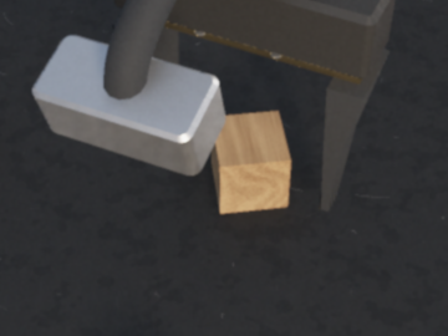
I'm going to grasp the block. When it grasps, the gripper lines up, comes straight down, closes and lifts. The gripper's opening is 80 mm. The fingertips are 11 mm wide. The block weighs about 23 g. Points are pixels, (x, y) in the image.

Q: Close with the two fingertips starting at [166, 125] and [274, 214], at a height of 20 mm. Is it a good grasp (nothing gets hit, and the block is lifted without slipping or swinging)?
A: No
